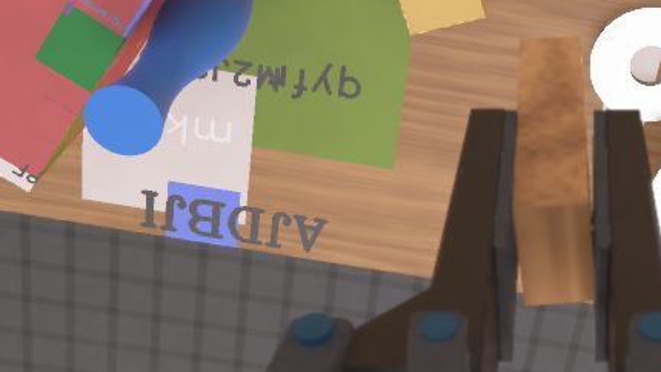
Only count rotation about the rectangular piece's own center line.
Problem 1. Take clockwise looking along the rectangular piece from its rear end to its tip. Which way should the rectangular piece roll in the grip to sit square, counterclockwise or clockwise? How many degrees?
4° clockwise
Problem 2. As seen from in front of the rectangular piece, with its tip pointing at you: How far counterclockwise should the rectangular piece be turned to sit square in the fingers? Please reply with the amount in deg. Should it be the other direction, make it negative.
+4
